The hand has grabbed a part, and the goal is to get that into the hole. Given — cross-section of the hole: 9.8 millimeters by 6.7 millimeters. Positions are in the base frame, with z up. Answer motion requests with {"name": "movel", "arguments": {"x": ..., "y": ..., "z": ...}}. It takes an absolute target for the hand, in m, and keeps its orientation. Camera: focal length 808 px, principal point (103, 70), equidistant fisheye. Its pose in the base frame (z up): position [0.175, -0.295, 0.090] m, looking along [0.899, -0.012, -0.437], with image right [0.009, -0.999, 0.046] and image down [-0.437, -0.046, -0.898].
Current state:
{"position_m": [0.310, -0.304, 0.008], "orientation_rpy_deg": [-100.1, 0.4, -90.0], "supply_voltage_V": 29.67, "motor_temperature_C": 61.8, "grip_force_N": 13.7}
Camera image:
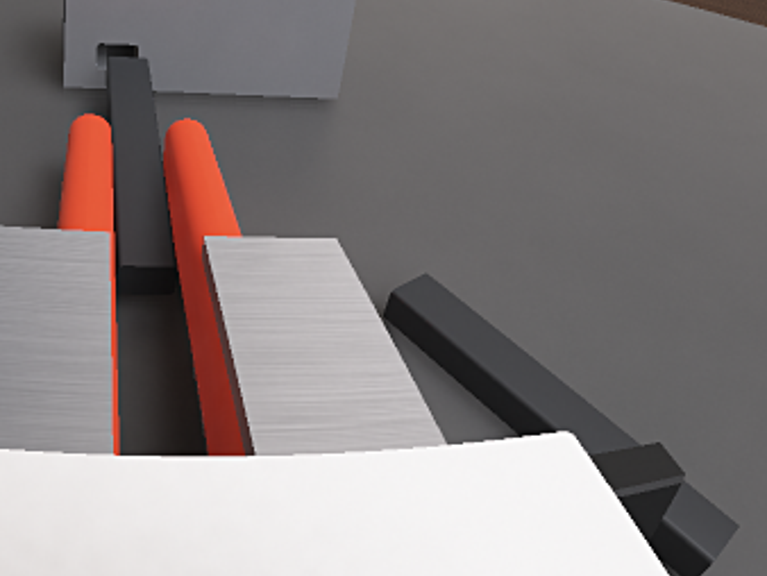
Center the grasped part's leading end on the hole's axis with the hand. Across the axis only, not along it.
{"name": "movel", "arguments": {"x": 0.310, "y": -0.302, "z": 0.008}}
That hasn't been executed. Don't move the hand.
{"name": "movel", "arguments": {"x": 0.310, "y": -0.304, "z": 0.008}}
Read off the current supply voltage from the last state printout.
29.67 V
